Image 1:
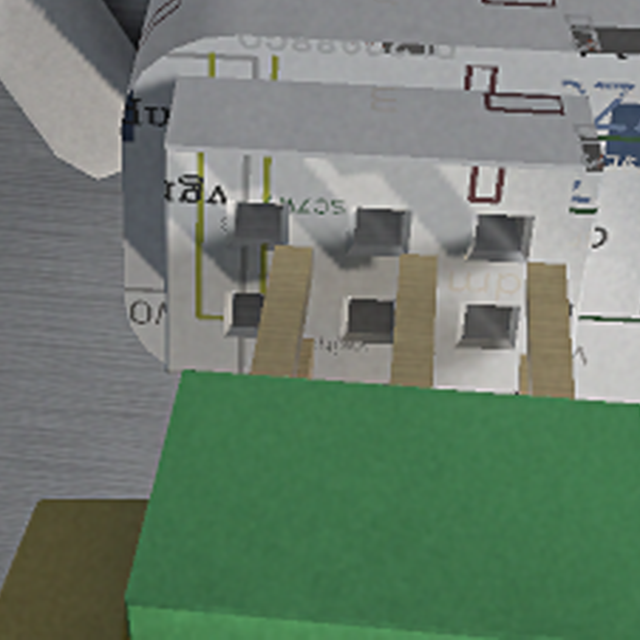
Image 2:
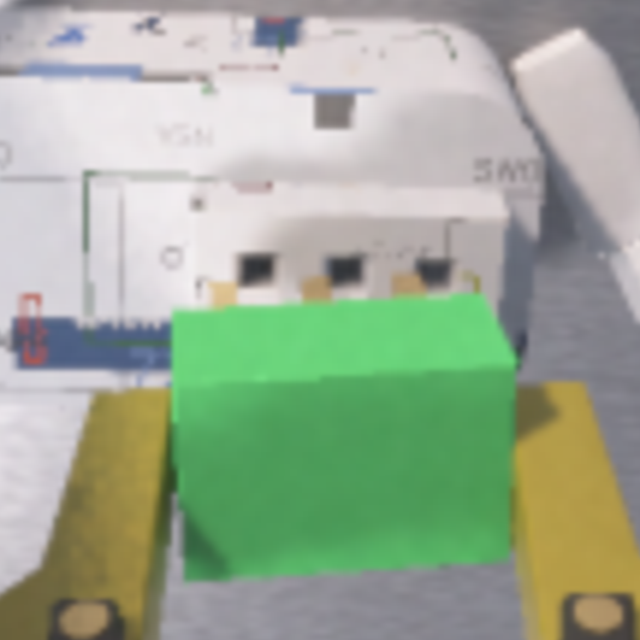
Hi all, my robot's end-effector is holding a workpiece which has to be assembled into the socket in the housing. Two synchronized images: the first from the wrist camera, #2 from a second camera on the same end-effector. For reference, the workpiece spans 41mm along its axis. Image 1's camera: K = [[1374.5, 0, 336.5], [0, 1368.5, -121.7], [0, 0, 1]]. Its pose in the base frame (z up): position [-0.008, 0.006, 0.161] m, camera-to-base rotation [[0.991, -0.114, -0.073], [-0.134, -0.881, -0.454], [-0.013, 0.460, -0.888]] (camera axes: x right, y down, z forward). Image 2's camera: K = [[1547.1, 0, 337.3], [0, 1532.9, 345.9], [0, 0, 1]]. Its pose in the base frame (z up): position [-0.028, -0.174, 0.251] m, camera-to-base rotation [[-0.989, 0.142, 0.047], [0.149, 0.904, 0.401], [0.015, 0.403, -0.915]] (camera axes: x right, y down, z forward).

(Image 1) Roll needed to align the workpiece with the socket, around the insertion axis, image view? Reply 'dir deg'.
cw 3

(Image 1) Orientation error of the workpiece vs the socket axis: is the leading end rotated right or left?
Right

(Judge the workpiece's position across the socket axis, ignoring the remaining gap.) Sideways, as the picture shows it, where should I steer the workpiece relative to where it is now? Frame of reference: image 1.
Further left

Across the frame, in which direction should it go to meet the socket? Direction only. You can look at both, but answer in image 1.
left

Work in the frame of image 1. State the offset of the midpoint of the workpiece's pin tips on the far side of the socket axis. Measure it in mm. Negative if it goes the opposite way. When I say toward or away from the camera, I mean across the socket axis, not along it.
0

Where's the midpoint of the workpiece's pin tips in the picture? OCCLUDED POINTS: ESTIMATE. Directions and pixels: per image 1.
[417, 315]

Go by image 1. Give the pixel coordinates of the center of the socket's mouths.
[375, 277]

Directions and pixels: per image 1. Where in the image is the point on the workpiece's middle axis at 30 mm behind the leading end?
[399, 597]

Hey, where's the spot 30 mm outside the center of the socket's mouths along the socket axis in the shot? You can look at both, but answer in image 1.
[379, 541]

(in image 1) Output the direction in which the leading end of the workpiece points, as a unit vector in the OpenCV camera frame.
[0.10, -0.46, 0.88]

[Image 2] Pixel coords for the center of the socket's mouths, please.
[344, 317]

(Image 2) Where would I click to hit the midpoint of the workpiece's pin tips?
[315, 331]

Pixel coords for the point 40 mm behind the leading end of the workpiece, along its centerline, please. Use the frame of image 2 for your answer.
[346, 472]

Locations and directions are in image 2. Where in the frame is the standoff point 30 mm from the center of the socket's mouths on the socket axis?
[349, 414]

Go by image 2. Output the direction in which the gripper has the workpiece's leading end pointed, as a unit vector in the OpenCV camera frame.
[-0.10, -0.40, 0.91]

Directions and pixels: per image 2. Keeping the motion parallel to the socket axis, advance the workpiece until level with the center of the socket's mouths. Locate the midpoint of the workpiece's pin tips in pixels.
[315, 317]

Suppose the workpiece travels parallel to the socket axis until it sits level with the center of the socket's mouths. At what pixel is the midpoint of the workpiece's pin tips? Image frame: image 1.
[415, 278]
